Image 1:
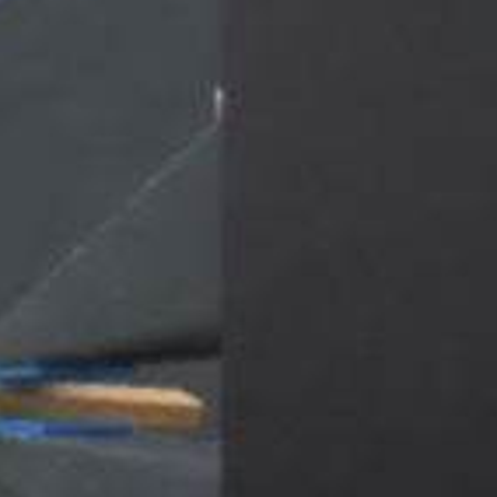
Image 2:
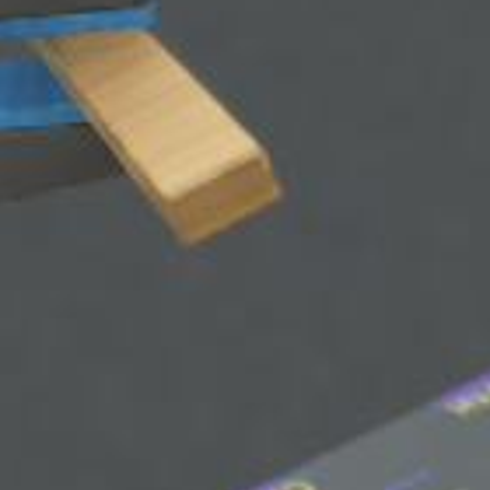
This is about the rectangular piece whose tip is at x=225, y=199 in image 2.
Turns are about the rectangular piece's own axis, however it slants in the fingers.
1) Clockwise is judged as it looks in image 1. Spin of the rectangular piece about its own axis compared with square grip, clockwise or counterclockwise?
Clockwise
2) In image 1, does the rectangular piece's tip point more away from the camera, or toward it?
Away
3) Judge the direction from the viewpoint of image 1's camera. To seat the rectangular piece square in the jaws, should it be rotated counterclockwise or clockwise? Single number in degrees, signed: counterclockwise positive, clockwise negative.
+19
